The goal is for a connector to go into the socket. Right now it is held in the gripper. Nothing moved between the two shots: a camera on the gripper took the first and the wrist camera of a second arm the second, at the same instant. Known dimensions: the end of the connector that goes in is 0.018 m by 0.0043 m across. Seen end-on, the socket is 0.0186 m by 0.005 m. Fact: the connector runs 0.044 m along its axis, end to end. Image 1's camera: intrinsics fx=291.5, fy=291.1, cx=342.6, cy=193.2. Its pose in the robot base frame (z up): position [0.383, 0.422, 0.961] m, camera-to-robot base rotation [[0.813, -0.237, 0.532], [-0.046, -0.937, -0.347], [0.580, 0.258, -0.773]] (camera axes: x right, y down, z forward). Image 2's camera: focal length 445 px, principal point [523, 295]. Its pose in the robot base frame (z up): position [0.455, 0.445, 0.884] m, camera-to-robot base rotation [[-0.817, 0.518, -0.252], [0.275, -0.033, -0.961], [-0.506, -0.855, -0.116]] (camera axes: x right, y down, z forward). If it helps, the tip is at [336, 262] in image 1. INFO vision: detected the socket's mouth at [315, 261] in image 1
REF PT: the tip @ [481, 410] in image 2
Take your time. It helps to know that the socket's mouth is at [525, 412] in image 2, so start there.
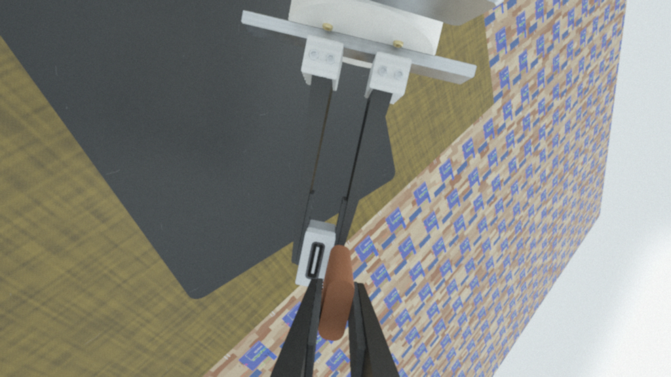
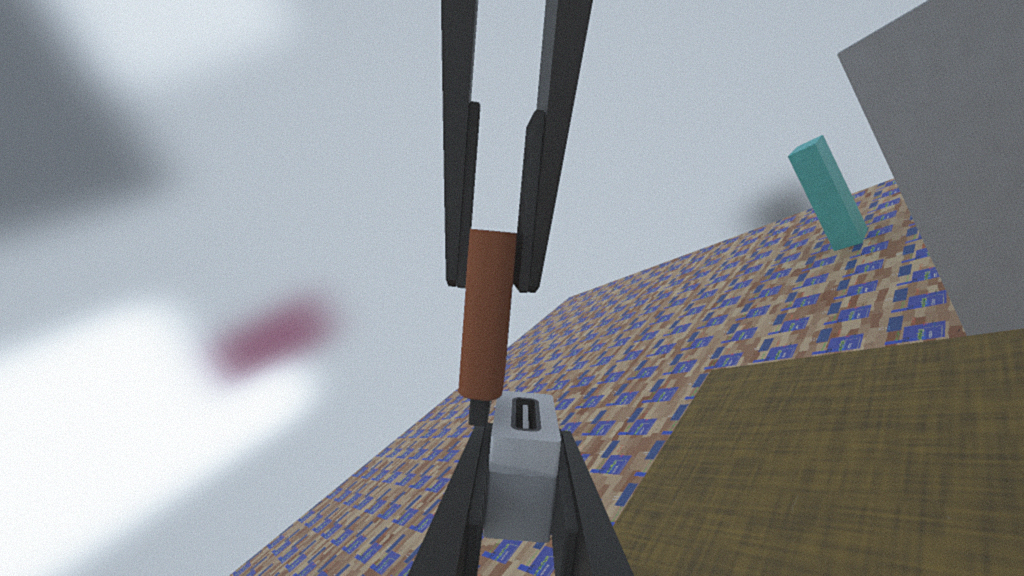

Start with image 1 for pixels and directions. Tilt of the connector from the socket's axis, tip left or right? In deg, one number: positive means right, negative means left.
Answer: 0
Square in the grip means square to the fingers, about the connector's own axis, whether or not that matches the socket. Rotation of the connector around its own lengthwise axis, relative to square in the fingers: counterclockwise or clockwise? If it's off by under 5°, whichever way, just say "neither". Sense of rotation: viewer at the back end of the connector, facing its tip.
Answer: clockwise
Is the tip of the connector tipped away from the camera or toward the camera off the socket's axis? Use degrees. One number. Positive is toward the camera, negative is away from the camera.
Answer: 0
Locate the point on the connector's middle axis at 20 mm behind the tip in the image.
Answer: [336, 280]
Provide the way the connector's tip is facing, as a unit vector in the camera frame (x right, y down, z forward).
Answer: [-0.02, -0.17, 0.99]
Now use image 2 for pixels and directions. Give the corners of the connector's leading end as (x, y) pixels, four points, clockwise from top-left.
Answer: [476, 396], [492, 398], [486, 427], [467, 425]
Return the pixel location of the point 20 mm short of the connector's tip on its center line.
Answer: [487, 330]
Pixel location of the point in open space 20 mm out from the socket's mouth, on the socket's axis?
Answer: [533, 334]
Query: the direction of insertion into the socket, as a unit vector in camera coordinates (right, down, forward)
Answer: [-0.09, 0.99, 0.13]
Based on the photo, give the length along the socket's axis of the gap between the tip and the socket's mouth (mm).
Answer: 0
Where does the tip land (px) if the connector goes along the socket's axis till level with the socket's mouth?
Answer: [481, 411]
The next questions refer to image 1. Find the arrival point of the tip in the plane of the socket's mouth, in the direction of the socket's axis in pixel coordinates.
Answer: [336, 262]
